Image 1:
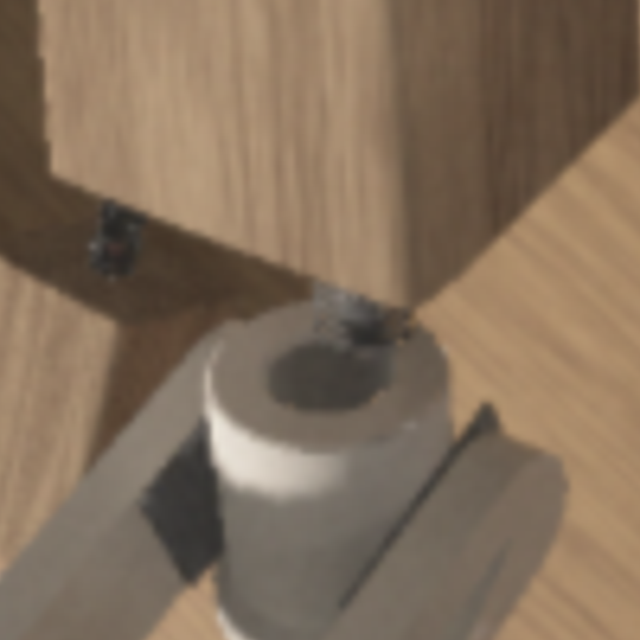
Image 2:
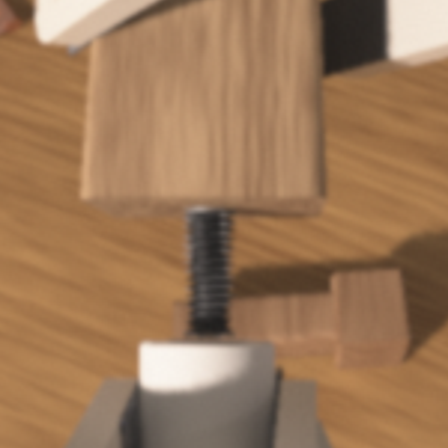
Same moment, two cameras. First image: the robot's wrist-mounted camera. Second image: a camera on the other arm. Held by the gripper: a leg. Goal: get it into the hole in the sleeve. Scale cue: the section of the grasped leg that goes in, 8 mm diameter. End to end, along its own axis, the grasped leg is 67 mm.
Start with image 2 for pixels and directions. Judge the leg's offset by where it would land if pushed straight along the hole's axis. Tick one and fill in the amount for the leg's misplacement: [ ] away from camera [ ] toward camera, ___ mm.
Away from camera, 5.3 mm
